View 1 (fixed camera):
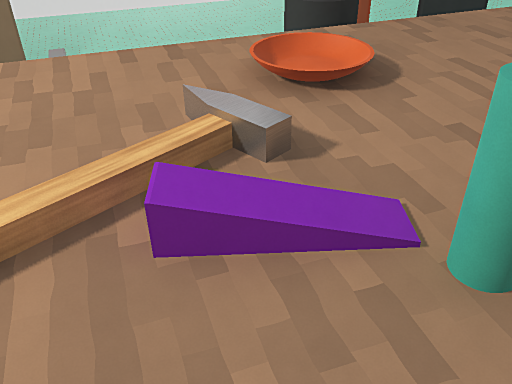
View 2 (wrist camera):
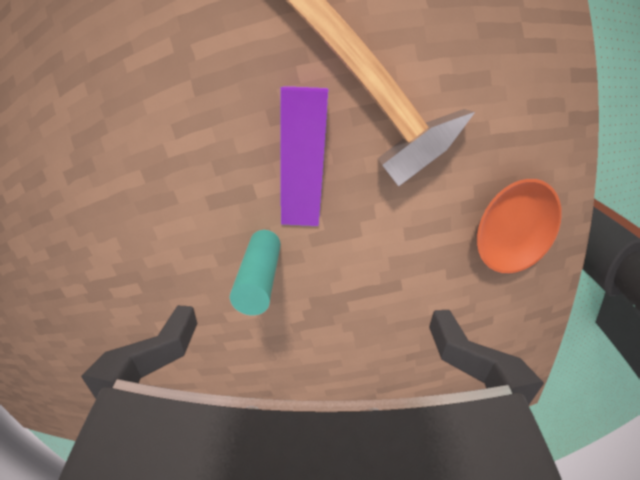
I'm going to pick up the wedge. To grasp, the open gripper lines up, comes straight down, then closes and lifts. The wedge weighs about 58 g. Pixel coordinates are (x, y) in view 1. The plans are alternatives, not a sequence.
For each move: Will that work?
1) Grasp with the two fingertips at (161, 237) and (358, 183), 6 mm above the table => No.
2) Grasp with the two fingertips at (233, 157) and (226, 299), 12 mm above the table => Yes.
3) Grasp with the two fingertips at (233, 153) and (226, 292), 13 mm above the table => Yes.
